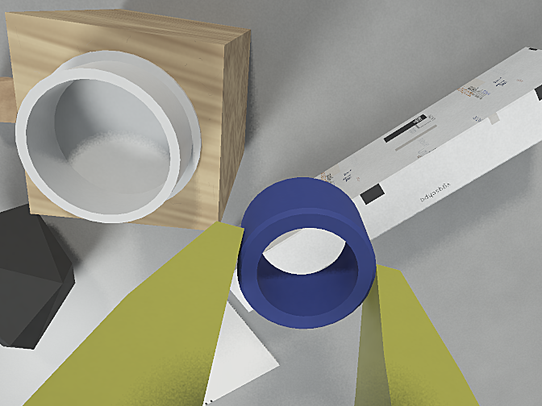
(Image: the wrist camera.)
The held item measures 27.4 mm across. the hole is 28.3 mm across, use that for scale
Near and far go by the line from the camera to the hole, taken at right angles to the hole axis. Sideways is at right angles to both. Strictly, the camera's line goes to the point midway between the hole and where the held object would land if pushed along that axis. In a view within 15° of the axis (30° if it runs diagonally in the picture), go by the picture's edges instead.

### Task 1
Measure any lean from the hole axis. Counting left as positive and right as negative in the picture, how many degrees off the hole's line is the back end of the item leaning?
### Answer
-4°

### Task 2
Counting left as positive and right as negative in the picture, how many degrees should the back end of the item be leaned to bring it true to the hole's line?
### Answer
4°

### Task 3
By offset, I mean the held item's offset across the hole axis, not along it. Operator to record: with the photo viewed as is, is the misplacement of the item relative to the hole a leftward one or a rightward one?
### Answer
Rightward

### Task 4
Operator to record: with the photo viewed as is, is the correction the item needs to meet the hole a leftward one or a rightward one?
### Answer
Leftward
